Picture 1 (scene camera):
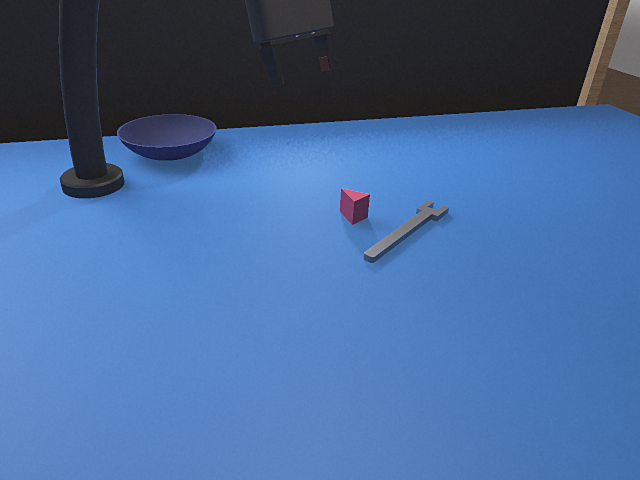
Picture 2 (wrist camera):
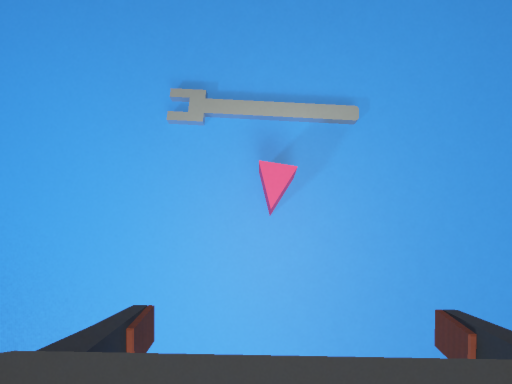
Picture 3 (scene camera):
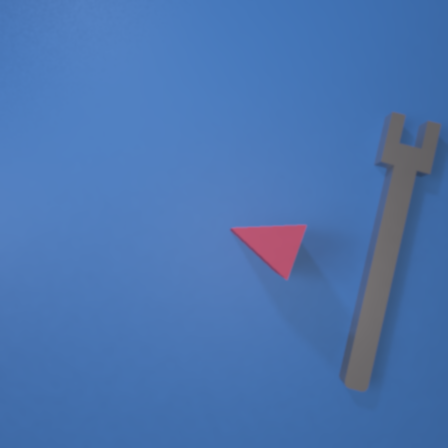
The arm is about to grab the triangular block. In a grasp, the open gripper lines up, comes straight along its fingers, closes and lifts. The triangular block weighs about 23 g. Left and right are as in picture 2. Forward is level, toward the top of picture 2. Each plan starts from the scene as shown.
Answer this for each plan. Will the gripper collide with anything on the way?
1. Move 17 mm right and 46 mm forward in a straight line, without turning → No
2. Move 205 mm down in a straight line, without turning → Yes
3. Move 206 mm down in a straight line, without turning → Yes
